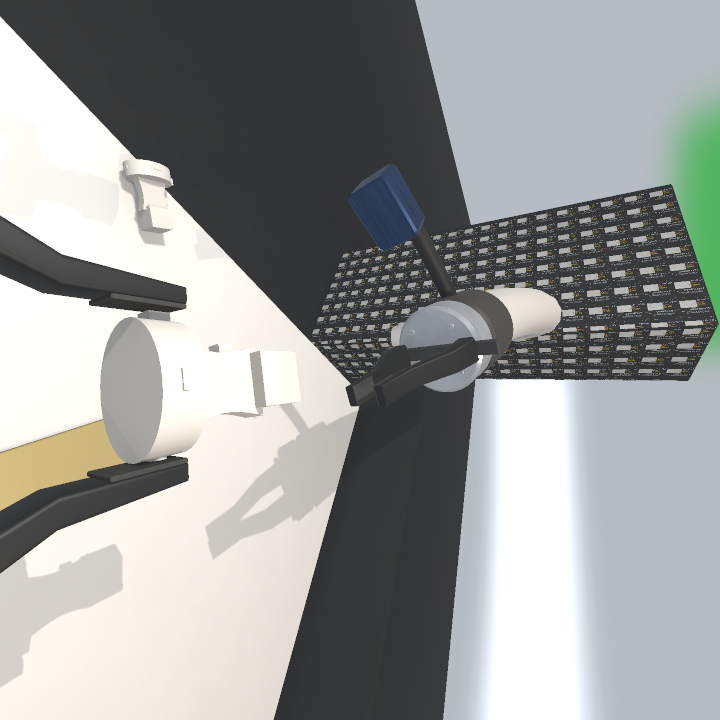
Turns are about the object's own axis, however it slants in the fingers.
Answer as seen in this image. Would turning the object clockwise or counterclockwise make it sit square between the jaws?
Clockwise
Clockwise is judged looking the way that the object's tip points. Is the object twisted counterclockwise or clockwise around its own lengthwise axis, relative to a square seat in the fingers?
Counterclockwise
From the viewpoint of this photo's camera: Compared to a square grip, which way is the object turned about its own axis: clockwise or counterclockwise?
Counterclockwise
